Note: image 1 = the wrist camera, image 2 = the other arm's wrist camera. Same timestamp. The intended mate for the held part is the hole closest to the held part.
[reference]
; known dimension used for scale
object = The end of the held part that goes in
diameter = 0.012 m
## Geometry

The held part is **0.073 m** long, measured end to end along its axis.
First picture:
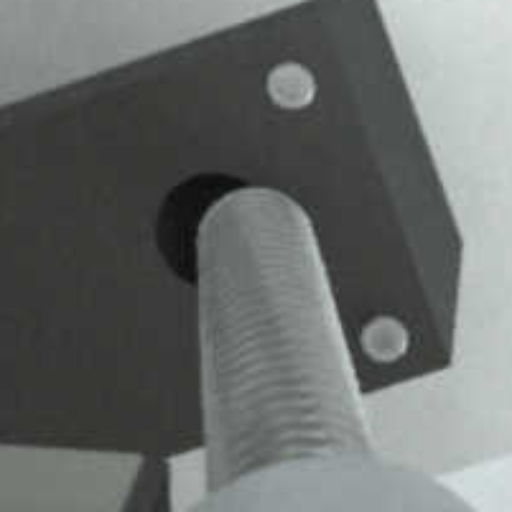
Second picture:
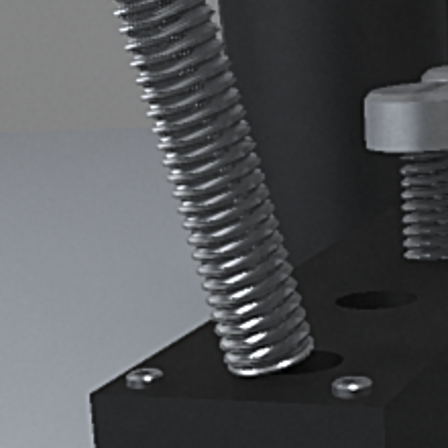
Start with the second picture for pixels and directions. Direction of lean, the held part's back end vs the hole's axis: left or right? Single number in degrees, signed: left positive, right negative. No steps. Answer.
12.4
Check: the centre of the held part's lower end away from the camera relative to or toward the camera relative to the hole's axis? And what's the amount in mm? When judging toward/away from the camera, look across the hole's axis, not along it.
Toward, 3.1 mm
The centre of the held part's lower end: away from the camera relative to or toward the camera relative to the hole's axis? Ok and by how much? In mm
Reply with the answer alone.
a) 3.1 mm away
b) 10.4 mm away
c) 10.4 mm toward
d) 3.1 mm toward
d
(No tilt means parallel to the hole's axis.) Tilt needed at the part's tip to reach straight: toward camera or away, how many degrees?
Toward, 7.4°
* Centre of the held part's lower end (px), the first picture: (255, 239)
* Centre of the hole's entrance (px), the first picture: (215, 232)
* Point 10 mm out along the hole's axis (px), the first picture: (193, 260)
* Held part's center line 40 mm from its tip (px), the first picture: (286, 433)
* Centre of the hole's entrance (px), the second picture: (295, 361)
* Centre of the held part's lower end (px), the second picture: (271, 358)
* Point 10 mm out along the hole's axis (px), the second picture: (291, 288)
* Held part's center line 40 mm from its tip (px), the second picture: (181, 66)
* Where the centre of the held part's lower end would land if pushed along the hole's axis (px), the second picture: (272, 369)
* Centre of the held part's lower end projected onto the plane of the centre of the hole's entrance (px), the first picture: (257, 235)
